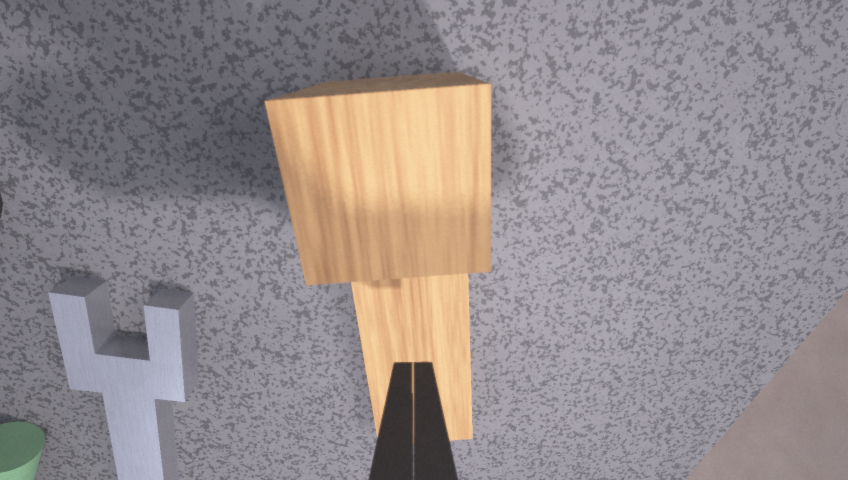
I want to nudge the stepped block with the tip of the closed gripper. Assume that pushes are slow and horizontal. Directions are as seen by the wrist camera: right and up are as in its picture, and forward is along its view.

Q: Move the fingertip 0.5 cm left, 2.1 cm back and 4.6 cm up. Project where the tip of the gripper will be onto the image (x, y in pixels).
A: (393, 229)

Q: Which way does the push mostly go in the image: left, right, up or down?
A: up

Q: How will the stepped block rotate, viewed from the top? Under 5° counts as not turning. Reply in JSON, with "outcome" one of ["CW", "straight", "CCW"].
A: {"outcome": "straight"}
